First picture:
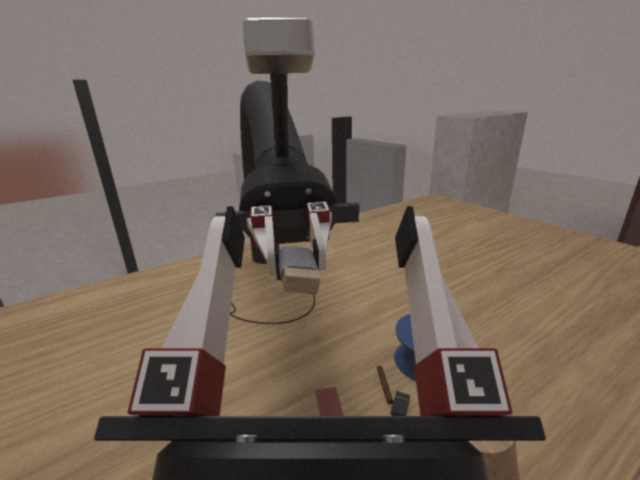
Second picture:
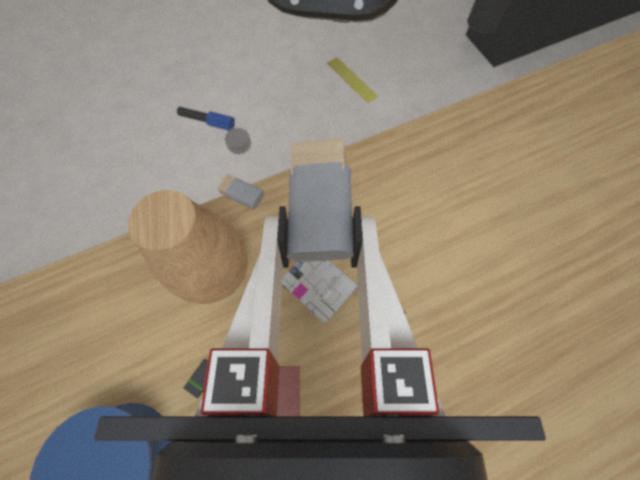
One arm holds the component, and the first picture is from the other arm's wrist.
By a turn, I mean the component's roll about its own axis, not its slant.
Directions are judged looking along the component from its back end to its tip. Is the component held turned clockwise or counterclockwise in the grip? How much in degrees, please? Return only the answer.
counterclockwise, 11°

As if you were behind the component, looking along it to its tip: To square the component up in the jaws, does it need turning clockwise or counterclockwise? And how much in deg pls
clockwise, 11°

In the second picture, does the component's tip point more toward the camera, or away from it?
away

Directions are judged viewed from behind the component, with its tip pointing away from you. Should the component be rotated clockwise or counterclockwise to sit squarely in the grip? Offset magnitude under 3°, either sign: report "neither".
clockwise

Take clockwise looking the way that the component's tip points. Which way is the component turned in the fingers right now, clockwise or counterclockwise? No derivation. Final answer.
counterclockwise
